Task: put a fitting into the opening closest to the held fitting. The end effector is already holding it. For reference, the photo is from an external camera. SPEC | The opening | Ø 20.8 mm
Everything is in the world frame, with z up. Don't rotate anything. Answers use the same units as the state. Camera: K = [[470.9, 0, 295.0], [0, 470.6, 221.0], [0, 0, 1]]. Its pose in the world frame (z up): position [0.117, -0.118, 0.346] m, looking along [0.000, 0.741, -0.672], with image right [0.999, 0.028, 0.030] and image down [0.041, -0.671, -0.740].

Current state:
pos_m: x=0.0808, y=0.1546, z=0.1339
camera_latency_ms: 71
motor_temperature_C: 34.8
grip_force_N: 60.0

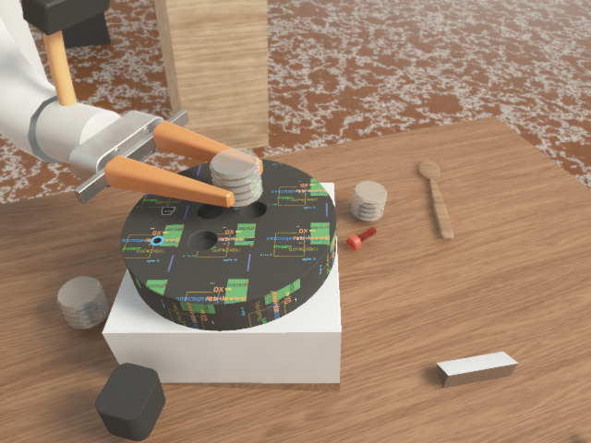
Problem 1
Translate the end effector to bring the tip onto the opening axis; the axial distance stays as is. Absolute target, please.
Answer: x=0.0894, y=0.1555, z=0.1346

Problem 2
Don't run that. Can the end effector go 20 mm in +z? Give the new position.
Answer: x=0.0808, y=0.1546, z=0.1539
